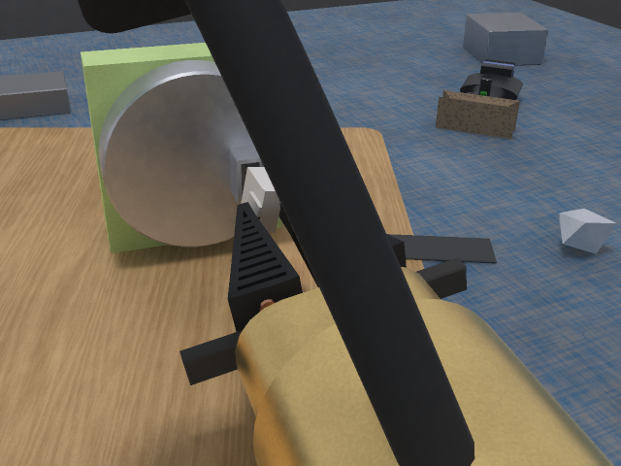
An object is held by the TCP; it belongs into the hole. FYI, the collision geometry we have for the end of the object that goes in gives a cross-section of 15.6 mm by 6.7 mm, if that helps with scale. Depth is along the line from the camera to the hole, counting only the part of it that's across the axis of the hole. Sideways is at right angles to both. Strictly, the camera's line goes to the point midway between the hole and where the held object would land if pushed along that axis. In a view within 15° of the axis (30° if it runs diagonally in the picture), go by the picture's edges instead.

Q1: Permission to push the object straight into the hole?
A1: No. Swing the object's tail end 4° nearer to the camera, pivoting on its leading end. Turn it 10° anticlockwise, as seen from its tail end. Then slide it straight in.
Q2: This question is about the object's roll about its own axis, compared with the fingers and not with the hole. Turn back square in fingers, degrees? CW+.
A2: -20°
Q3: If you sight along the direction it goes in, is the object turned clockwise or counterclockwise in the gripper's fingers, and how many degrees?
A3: Clockwise, 20 degrees
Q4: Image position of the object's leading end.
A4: (252, 184)
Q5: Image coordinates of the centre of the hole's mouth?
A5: (250, 182)
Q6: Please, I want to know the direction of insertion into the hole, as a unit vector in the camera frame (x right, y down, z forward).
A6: [-0.32, -0.49, 0.81]
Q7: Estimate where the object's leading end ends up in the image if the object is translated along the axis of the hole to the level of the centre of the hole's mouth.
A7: (250, 182)
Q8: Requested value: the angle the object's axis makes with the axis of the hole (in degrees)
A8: 4°
